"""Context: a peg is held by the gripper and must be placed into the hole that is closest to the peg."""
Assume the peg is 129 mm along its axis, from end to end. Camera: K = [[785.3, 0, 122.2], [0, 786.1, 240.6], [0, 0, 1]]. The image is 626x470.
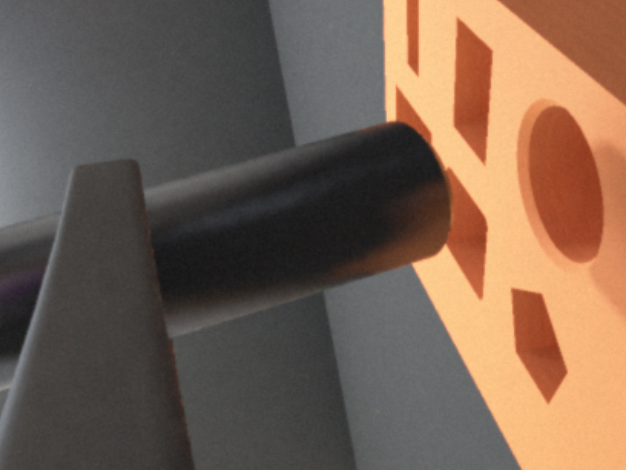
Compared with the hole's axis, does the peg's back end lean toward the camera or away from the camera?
toward

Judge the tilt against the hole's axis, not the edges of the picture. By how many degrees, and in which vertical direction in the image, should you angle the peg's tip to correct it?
5° down

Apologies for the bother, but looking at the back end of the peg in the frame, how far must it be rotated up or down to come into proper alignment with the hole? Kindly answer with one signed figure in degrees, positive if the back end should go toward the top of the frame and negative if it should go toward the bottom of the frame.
+5°

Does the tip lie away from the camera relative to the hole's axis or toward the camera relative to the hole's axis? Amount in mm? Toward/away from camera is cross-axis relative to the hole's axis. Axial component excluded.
0.3 mm toward
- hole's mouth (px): [555, 186]
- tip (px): [415, 187]
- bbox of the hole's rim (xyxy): [520, 107, 598, 265]
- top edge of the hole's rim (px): [539, 108]
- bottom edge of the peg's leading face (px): [432, 246]
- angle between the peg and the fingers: 73°
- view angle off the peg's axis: 60°
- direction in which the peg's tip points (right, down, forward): [0.95, -0.27, 0.15]
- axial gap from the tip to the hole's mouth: 26.1 mm
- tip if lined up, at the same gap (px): [420, 212]
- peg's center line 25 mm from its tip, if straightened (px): [289, 212]
